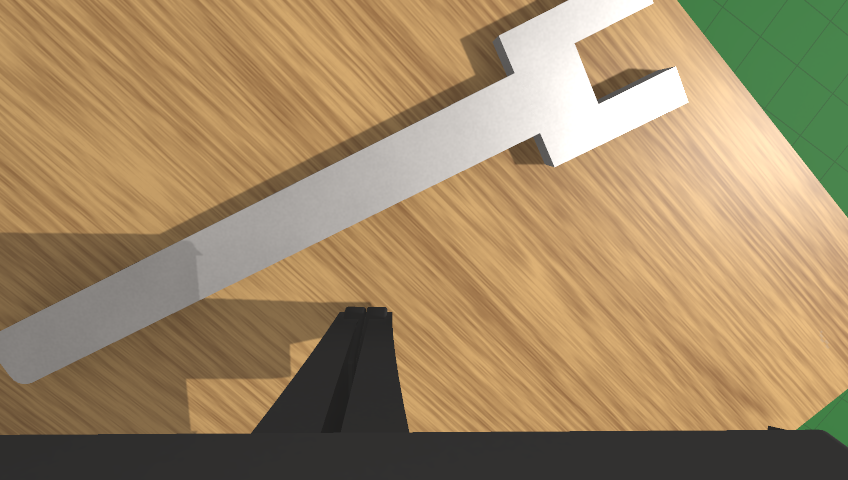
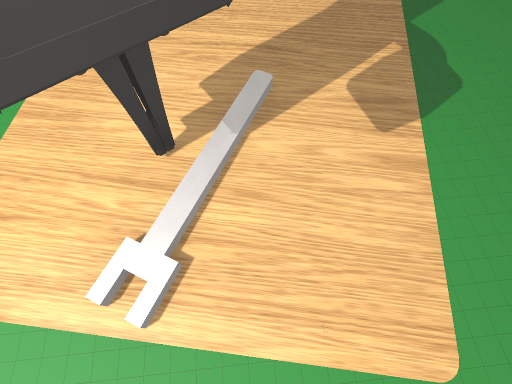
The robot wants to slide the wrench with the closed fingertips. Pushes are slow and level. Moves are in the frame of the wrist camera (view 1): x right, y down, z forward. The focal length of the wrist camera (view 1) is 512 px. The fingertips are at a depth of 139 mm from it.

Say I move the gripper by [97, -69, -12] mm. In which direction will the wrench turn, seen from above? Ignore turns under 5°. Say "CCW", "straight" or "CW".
straight

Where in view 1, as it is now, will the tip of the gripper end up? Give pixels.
[751, 49]
